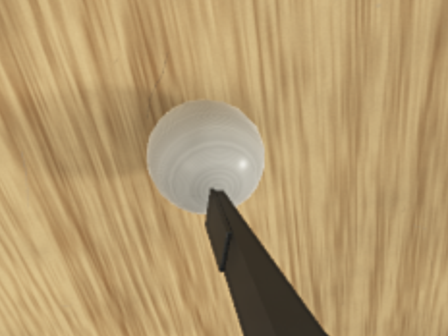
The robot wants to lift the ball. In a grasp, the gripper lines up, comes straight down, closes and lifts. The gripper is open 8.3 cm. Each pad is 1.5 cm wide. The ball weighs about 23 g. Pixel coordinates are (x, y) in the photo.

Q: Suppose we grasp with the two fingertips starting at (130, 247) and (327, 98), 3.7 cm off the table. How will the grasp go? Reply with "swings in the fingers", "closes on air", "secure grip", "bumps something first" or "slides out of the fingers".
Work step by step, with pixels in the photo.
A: Way in: clear.
The fingers overlap it by 0.6 cm from their tips.
They meet a corner or a slope.
That's too steep for friction to hold.
Answer: slides out of the fingers
